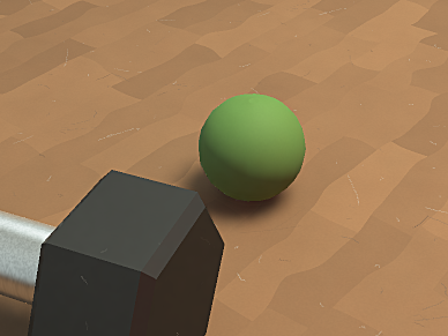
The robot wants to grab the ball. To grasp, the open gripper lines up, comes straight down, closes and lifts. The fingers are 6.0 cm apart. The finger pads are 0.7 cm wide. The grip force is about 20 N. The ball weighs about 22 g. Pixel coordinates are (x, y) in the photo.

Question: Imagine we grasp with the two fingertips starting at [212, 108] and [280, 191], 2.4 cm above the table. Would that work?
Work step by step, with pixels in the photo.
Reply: Way in: clear.
The fingers overlap it by 1.7 cm from their tips.
Width at the pads: 3.9 cm
Once gripped, the pads press on it about 15° from head-on.
Weight: about 22 g
Center of mass: [251, 147], 0.5 cm horizontally from the middle of where it's gripped
The pads can hold that.
Answer: Yes.
